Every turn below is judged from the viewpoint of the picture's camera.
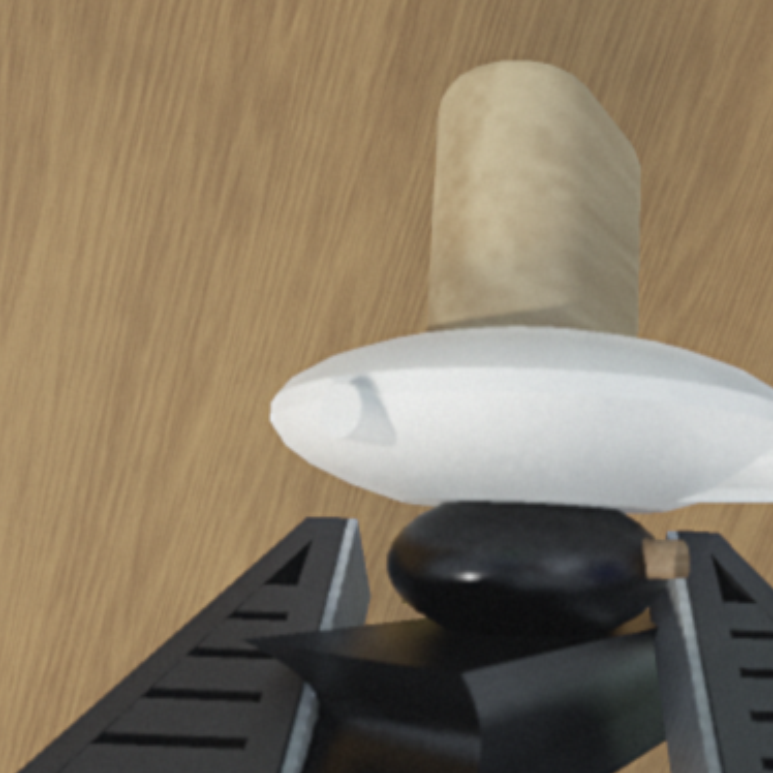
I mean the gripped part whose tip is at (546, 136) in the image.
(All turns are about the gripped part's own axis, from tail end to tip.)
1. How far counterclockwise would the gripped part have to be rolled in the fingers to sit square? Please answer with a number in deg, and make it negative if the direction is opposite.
-31
